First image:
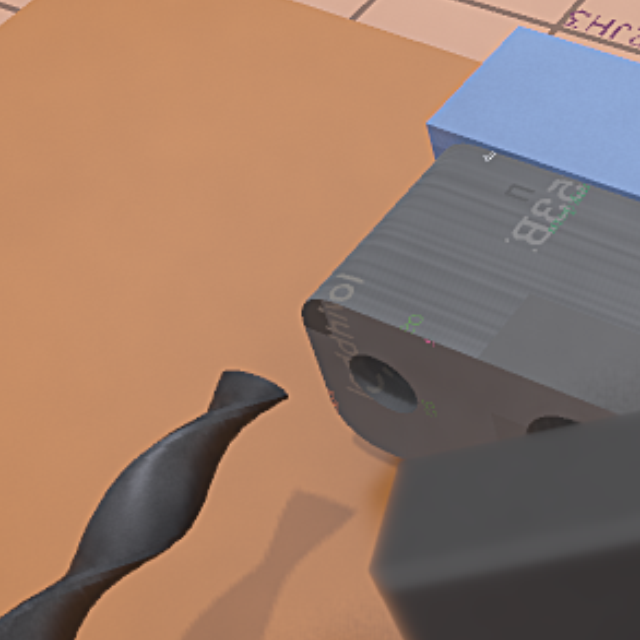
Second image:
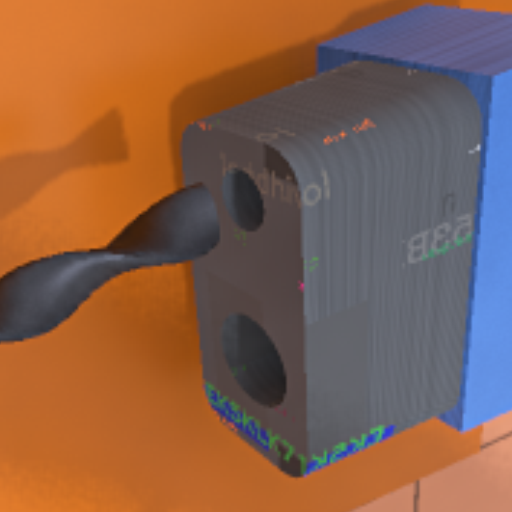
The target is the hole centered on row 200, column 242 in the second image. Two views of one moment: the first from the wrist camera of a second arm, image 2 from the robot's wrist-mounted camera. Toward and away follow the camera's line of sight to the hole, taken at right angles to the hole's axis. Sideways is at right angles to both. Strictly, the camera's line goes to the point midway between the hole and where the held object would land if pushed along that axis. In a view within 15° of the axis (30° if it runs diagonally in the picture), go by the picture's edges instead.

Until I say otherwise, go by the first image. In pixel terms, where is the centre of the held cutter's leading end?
[254, 385]
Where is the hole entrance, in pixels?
[383, 384]
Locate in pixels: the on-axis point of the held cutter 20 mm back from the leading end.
[173, 479]
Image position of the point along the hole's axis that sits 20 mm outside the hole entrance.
[308, 472]
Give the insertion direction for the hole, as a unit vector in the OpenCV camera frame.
[0.46, -0.66, 0.60]
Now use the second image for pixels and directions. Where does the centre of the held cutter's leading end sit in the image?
[208, 214]
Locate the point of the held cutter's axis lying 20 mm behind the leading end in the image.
[114, 259]
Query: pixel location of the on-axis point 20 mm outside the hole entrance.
[156, 234]
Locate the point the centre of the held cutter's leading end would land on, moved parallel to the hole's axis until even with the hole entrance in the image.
[289, 182]
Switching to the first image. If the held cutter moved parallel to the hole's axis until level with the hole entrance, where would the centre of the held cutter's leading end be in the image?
[323, 309]
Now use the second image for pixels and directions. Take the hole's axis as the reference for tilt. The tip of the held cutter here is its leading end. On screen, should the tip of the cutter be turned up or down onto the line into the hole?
down
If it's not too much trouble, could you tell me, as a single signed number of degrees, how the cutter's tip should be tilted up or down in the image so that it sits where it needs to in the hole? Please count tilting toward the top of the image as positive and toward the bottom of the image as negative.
-4°
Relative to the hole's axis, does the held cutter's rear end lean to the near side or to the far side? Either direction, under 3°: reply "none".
none
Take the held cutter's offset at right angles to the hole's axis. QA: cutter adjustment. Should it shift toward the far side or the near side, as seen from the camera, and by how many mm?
Far side, 17 mm
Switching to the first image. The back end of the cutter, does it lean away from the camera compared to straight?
No
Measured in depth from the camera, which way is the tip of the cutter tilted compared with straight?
Away from the camera
